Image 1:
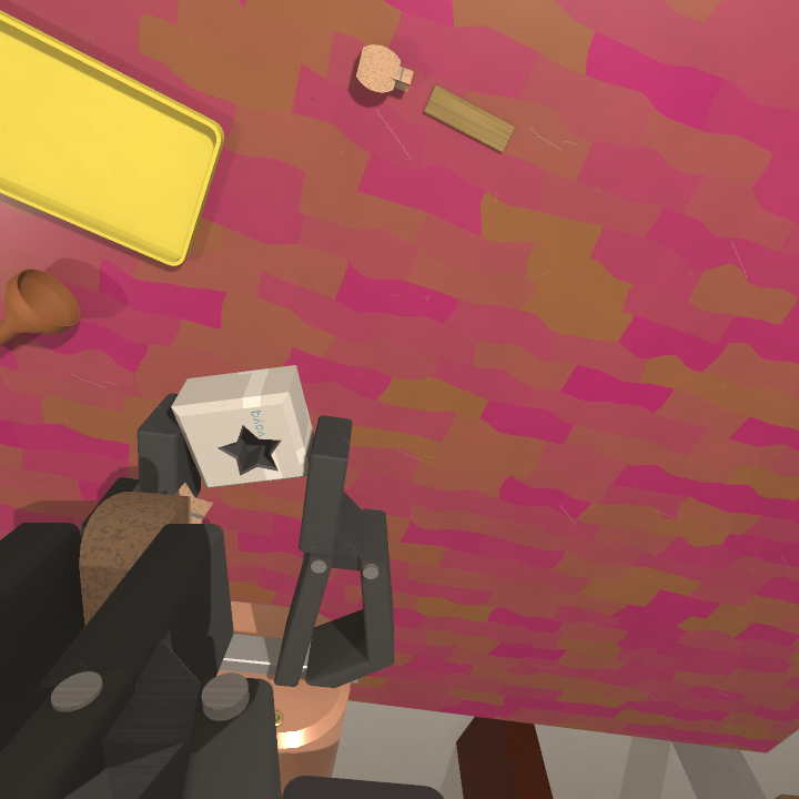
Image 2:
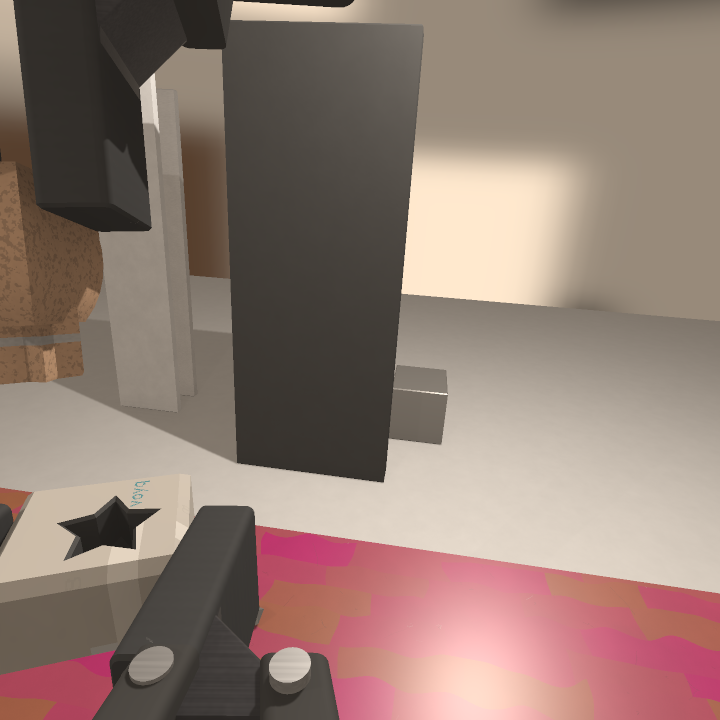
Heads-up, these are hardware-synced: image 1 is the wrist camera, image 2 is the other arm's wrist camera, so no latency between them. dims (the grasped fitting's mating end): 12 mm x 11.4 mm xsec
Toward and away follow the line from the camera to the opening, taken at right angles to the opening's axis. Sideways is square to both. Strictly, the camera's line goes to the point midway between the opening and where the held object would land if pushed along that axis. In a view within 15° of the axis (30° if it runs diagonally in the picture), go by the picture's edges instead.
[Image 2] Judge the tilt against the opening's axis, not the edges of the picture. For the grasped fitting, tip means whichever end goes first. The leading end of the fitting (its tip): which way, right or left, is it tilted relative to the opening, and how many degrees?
Left, 4°
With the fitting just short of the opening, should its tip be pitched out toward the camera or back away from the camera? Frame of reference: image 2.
Back away from the camera
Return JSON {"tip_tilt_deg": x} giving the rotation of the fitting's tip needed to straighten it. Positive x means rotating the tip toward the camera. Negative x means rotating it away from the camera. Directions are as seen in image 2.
{"tip_tilt_deg": -14}
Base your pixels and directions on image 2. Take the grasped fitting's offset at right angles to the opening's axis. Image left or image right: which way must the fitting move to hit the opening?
Image right
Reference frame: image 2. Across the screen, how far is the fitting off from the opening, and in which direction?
6 mm to the left
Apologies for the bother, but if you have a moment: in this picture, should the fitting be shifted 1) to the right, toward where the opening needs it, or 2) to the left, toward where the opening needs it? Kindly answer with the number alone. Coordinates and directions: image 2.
1
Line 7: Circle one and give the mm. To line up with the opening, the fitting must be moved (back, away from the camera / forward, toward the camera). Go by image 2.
Forward, toward the camera, 8 mm
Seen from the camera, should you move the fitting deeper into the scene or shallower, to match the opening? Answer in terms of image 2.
Shallower
